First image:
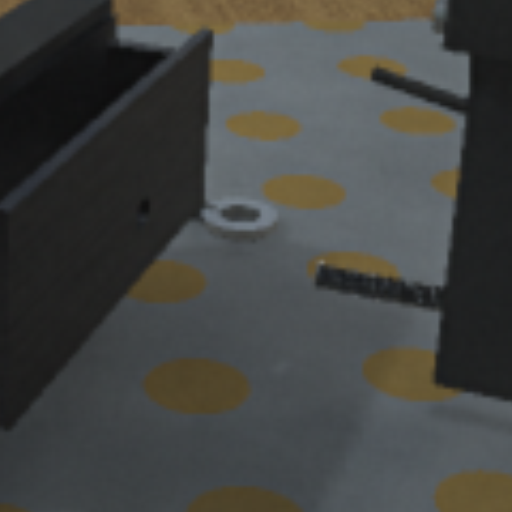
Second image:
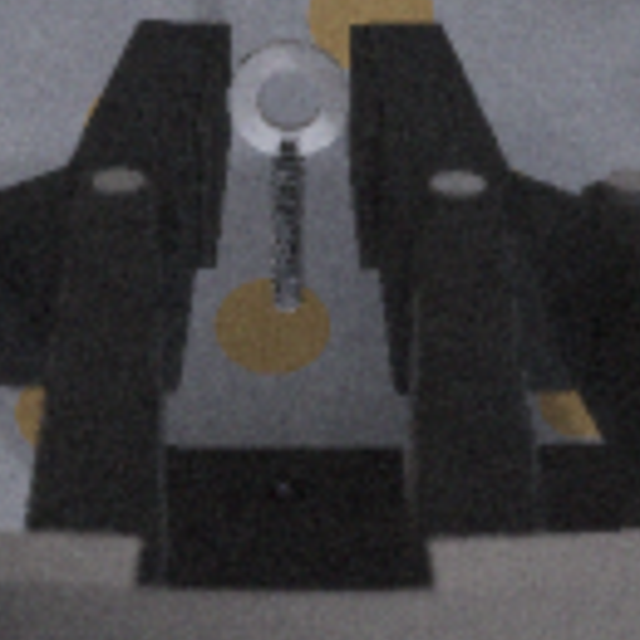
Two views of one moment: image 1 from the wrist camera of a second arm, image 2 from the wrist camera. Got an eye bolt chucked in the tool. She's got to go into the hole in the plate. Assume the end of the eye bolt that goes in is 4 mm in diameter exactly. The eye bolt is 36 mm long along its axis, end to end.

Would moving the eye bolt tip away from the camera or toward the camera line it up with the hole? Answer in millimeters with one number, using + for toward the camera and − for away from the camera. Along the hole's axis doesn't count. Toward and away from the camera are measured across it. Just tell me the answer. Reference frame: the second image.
5
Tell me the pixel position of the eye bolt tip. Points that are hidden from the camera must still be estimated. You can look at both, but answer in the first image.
(316, 275)
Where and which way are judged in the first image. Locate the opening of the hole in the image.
(143, 213)
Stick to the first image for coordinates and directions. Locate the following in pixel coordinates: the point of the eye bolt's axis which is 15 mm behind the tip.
(416, 294)
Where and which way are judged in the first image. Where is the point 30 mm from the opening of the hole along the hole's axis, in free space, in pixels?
(333, 249)
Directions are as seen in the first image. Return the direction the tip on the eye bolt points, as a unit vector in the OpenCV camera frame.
[-0.93, -0.18, 0.32]
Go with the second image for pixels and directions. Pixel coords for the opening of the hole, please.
(285, 494)
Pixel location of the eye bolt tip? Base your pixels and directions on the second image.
(287, 303)
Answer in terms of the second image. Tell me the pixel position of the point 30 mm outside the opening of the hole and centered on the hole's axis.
(287, 306)
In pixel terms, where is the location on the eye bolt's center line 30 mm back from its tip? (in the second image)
(289, 88)
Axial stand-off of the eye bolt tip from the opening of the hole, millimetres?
28 mm
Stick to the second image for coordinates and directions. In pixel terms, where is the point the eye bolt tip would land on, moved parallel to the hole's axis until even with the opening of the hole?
(285, 474)
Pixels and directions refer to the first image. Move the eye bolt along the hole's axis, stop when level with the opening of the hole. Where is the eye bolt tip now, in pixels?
(142, 240)
